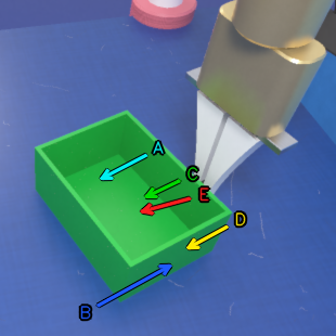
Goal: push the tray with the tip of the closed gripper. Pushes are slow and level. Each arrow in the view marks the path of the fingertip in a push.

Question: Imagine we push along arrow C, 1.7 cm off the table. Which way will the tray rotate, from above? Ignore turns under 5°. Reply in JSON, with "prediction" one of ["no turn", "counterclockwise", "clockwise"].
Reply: {"prediction": "no turn"}
